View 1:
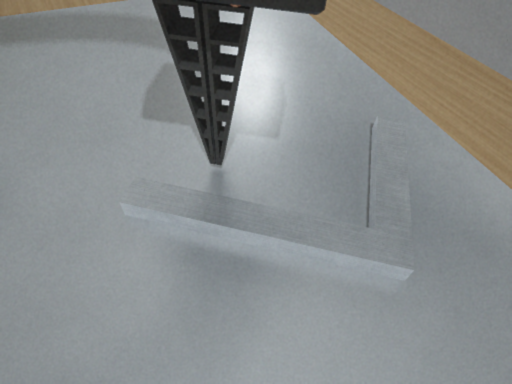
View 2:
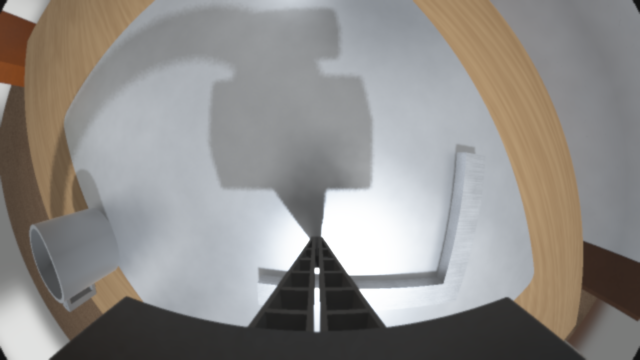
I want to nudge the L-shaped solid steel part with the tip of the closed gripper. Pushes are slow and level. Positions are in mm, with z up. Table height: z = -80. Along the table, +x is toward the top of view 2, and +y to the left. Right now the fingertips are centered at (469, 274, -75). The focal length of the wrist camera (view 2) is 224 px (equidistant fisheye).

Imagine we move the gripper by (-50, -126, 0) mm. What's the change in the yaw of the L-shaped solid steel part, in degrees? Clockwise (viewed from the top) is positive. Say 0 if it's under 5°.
0
